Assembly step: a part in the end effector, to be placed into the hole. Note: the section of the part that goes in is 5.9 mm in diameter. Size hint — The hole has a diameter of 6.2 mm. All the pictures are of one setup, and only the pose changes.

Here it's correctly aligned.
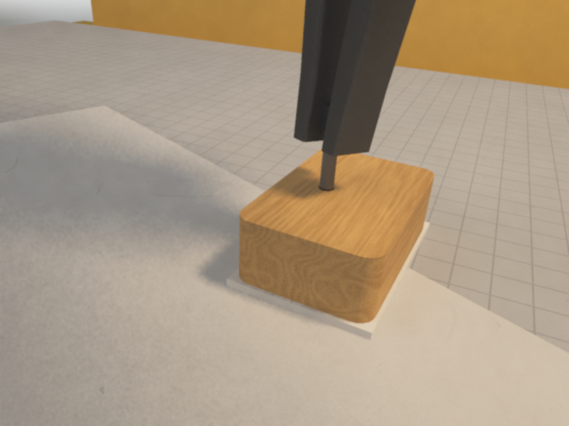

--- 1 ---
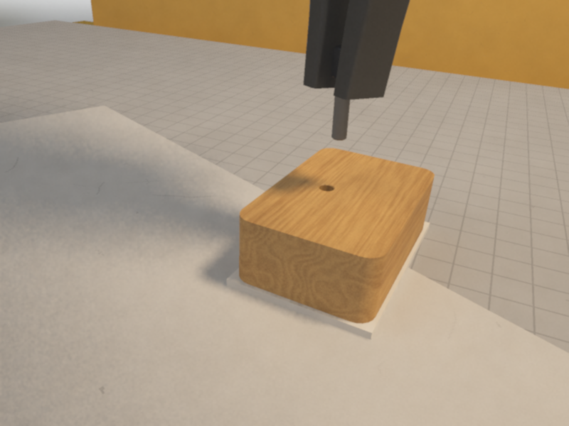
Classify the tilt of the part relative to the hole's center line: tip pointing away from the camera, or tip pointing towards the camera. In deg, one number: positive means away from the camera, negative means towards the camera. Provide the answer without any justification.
1.3

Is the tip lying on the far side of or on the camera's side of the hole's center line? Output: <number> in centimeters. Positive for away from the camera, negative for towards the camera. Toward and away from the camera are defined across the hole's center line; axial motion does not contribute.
0.07

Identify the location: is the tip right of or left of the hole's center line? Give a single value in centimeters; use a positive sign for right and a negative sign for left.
0.28
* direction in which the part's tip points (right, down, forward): [-0.02, 0.87, 0.50]
